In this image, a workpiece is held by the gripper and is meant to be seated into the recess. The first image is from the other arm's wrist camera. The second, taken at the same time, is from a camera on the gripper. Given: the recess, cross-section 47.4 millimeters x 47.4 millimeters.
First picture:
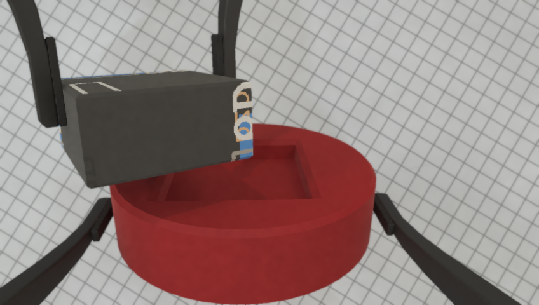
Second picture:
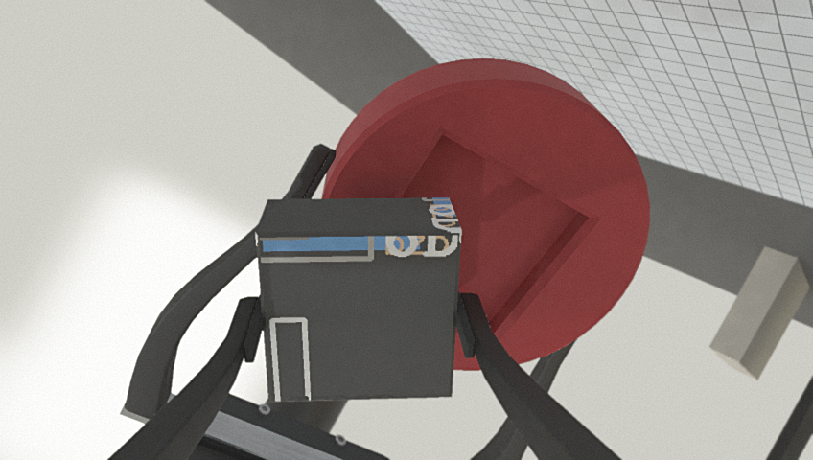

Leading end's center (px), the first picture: (152, 153)
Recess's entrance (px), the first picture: (236, 164)
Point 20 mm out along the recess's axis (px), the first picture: (235, 109)
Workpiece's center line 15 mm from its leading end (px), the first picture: (147, 103)
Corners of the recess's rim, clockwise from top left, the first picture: (177, 141), (295, 140), (314, 195), (154, 198)
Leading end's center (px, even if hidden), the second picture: (359, 277)
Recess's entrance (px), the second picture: (469, 248)
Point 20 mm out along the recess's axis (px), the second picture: (479, 289)
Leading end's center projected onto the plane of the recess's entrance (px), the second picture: (361, 254)
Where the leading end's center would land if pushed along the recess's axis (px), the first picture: (155, 187)

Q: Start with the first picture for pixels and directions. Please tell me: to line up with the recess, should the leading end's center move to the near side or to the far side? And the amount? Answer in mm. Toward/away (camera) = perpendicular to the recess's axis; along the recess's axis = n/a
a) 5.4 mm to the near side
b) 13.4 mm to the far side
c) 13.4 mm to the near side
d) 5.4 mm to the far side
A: b

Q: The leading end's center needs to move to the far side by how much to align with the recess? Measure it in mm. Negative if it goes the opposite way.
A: 13.4

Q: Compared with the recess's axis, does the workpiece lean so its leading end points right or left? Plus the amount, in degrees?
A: 0°

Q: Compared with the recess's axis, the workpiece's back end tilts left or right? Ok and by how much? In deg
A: 0°

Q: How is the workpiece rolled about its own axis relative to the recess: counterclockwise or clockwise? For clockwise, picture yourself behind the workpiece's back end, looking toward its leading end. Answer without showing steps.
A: Counterclockwise

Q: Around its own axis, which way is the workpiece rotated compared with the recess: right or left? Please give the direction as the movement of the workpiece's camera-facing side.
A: Right

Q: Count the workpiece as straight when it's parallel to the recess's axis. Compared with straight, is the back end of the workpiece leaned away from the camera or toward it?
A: Away from the camera

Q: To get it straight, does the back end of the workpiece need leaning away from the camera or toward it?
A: Toward the camera

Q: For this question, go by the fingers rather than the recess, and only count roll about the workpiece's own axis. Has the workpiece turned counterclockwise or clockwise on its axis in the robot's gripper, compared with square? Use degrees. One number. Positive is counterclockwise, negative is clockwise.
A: 0
